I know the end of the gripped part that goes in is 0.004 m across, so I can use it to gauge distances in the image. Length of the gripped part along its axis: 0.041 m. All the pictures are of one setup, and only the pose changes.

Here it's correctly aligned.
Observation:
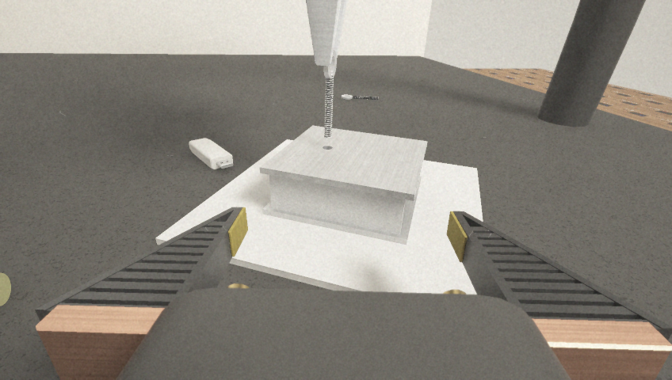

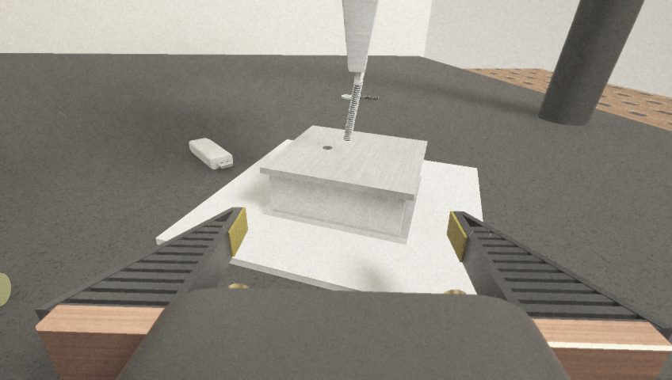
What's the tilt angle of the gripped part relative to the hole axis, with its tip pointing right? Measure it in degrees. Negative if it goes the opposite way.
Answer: -7
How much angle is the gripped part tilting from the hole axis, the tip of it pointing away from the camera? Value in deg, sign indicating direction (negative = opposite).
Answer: 11
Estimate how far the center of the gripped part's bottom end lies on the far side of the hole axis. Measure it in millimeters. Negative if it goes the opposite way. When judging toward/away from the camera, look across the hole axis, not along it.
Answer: -4
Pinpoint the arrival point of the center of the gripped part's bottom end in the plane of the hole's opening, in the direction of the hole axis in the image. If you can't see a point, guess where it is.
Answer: [346, 151]

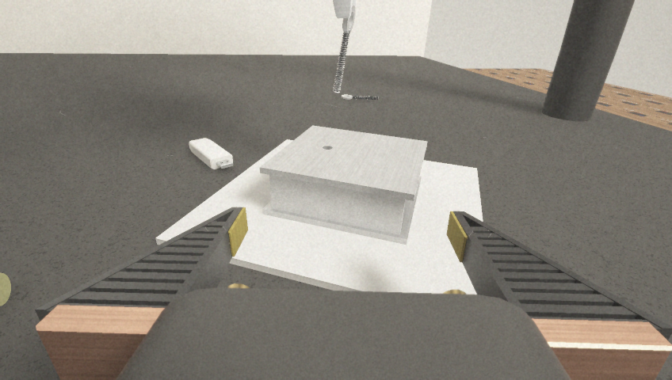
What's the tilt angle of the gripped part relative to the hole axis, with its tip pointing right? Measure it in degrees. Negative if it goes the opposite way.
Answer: -8
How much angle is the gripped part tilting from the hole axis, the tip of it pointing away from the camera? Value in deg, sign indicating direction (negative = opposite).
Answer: 1
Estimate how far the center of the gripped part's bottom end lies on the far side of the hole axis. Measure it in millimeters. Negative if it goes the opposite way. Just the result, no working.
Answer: 20
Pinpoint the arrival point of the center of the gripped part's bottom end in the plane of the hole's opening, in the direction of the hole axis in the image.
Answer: [334, 135]

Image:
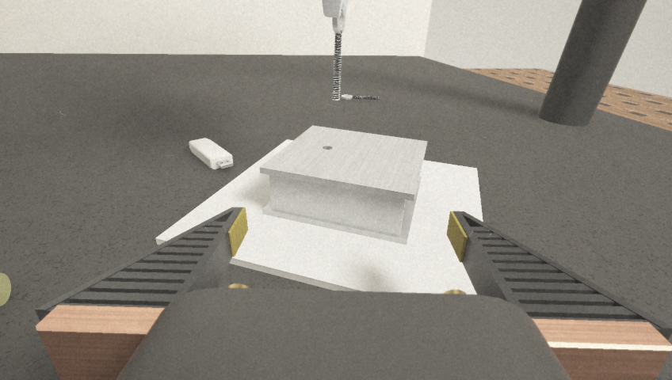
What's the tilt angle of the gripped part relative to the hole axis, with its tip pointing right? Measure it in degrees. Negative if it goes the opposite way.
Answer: 0
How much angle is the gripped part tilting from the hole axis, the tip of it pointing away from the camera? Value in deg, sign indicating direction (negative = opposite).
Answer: -3
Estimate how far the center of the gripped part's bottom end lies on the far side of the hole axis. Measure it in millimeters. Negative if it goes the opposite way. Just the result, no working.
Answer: 0
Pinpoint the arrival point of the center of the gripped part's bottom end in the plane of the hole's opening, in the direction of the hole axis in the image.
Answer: [334, 147]

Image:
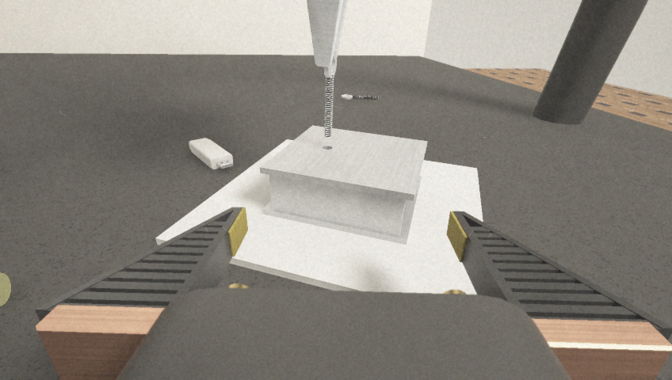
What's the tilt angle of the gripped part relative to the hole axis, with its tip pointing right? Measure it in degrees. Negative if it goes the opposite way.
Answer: 0
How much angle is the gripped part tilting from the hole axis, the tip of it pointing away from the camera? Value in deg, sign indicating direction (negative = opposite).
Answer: 0
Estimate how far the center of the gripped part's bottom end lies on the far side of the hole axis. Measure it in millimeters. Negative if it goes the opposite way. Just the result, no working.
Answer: 0
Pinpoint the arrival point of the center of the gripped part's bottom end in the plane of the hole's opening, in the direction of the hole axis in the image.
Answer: [327, 147]

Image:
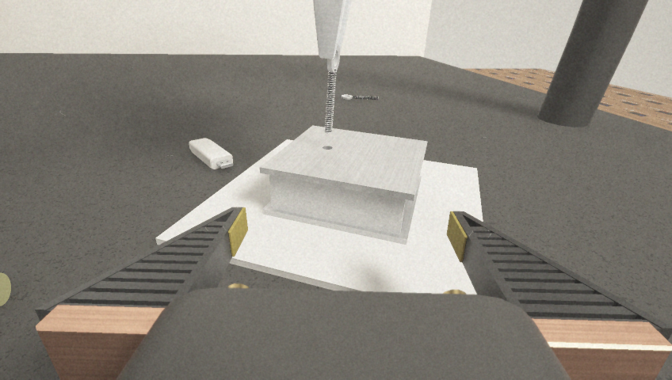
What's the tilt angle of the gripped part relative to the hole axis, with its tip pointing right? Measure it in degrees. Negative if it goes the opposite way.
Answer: -2
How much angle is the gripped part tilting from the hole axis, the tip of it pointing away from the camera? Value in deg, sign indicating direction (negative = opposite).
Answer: -1
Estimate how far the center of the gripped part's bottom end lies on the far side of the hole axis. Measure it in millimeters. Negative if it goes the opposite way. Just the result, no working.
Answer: 0
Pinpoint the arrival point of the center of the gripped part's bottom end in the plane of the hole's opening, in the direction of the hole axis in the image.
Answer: [327, 147]

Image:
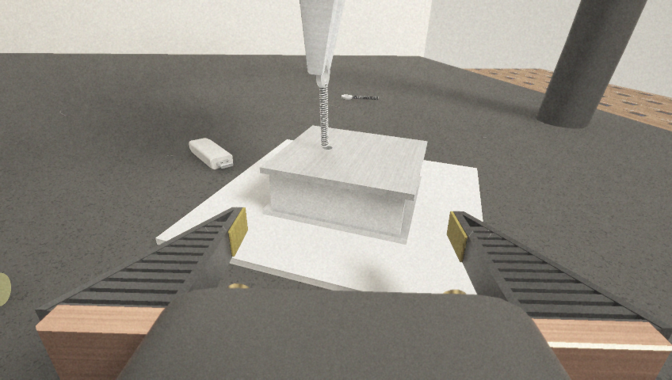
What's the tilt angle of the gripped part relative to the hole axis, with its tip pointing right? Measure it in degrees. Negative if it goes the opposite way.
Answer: 3
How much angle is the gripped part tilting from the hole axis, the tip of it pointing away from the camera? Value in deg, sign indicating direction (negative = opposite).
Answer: 2
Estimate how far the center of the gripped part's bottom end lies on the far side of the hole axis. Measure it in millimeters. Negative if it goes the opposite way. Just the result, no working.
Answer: -2
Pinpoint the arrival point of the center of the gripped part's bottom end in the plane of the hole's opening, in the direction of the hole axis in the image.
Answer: [324, 149]

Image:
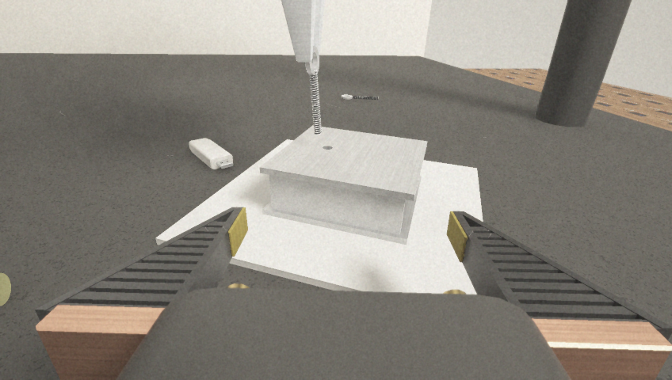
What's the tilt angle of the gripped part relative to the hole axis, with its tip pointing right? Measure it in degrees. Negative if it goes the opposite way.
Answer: 5
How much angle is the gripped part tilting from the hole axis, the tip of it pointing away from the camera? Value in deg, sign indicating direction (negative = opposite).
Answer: 1
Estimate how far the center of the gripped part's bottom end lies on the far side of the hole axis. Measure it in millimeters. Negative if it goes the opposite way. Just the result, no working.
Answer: 1
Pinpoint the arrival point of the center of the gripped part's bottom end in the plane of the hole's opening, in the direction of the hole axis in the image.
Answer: [317, 146]
